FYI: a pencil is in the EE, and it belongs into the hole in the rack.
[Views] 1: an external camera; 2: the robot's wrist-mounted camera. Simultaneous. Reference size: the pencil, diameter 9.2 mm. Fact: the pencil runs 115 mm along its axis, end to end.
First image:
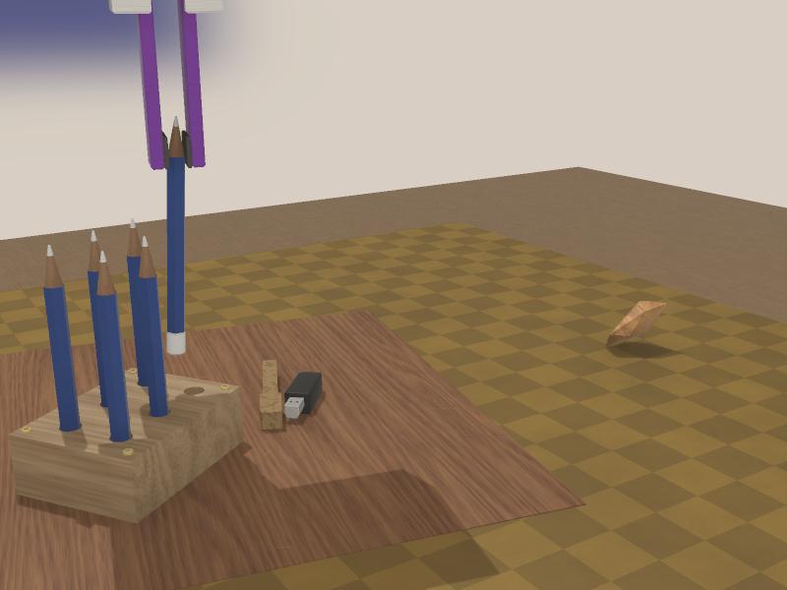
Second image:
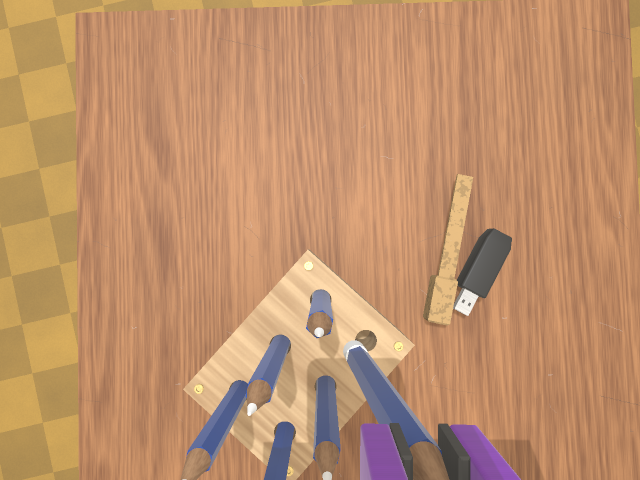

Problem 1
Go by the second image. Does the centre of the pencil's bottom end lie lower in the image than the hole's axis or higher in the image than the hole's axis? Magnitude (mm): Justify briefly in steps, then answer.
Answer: Leading end at (353, 350), hole at (365, 340)
Gap along the axis ≈ 21.2 mm
Pushed straight in, it lands at (350, 340)
Its miss has a component of 0.3 px up in the image
Scale that way ≈ 2.13 px/mm
Offset = 0.3 / 2.13 = 0.1 mm
Answer: higher, 0.1 mm

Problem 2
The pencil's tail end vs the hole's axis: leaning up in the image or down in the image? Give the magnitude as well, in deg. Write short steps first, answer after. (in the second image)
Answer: Leading end at (353, 350)
50 mm back along its center line: (376, 387)
If it were straight, that would be at (365, 387)
The difference has a component of 0.1 px up in the image
At about 3.28 px/mm, that's 0.1 / 3.28 = 0.0 mm
Its tail end leans asin(0.0 / 50) = 0° that way
Answer: 0°

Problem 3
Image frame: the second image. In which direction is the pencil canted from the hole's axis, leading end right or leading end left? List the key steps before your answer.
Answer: Leading end at (353, 350)
50 mm back along its center line: (376, 387)
If it were straight, that would be at (365, 387)
The difference has a component of 11.8 px right
At about 3.24 px/mm, that's 11.8 / 3.24 = 3.6 mm
Its tail end leans asin(3.6 / 50) = 4° that way, so its leading end points left
Answer: left
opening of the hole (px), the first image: (194, 390)
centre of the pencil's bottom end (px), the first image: (176, 352)
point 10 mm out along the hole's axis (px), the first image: (192, 372)
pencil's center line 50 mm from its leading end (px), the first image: (176, 254)
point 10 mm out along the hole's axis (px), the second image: (368, 345)
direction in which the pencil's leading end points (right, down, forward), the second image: [-0.07, 0.03, 1.00]
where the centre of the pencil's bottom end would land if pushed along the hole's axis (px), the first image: (179, 392)
